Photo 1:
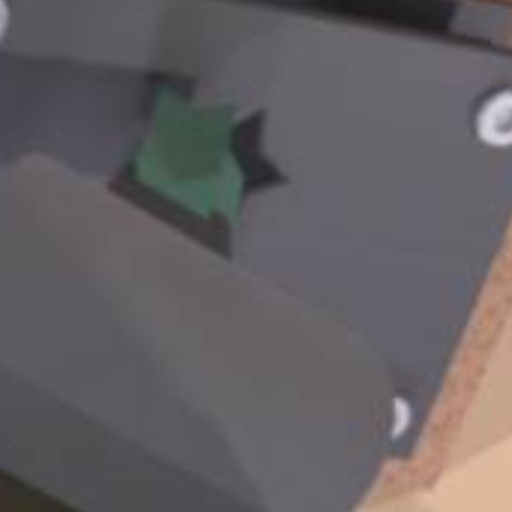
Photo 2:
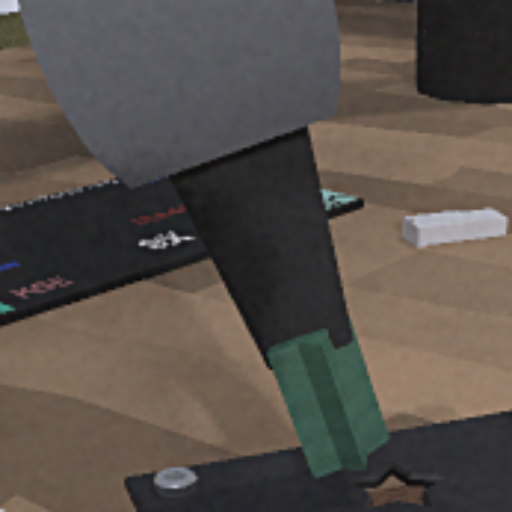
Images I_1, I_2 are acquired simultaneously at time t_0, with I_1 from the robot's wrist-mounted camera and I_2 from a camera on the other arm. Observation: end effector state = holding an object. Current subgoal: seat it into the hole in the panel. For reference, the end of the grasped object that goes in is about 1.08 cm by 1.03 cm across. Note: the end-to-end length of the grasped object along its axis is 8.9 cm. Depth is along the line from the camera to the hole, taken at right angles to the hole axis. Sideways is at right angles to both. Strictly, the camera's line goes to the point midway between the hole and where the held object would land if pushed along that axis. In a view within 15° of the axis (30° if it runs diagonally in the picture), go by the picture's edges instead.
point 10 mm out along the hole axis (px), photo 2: [396, 412]
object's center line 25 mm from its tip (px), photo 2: [282, 275]
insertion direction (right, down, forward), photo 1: [-0.13, -0.62, 0.77]
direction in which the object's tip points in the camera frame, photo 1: [0.17, -0.56, 0.81]
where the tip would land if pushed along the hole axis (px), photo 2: [347, 481]
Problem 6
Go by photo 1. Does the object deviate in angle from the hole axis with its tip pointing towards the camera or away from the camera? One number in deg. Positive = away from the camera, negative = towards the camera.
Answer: 12
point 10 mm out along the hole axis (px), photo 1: [248, 217]
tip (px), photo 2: [346, 453]
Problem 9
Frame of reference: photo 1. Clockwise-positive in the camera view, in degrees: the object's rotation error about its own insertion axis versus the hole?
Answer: 14°
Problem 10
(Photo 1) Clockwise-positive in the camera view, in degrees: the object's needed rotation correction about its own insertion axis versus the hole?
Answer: -14°
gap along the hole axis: 4 mm
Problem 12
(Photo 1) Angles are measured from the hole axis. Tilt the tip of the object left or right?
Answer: Left
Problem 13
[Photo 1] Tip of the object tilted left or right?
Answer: Right
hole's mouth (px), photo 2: [395, 485]
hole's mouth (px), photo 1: [224, 168]
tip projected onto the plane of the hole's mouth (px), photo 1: [181, 125]
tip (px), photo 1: [189, 143]
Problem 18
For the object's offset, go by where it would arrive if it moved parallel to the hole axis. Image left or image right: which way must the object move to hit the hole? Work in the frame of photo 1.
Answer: Image right
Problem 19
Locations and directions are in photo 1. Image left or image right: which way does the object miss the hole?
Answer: Image left
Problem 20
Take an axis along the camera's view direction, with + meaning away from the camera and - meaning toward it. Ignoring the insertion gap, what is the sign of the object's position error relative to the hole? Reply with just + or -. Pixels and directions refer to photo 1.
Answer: -
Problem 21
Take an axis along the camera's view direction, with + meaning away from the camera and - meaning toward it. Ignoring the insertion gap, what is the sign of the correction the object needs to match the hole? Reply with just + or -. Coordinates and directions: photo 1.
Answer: +
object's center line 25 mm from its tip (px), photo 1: [157, 255]
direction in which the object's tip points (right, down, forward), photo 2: [0.31, 0.76, 0.58]
